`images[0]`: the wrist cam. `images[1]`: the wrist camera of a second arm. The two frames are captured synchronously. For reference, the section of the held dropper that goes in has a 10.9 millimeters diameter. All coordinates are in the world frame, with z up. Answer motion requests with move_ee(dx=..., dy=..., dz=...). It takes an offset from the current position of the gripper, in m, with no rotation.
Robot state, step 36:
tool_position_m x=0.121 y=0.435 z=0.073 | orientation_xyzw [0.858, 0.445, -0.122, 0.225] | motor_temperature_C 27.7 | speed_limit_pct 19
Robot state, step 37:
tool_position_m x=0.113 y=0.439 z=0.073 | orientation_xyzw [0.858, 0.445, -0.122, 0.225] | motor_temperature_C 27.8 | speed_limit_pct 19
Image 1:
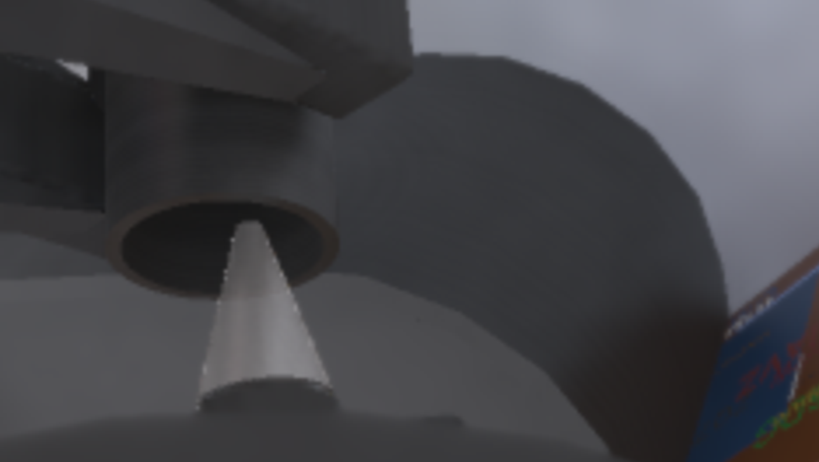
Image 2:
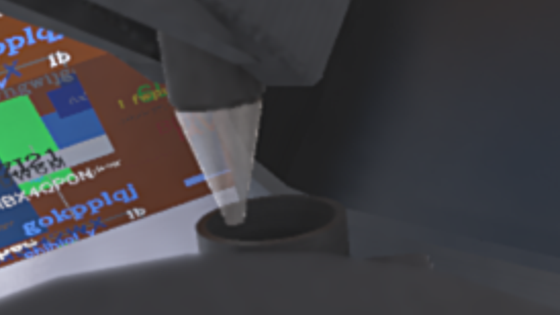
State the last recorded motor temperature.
27.8 C
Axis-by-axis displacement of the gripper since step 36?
x=-0.008 y=0.004 z=0.000
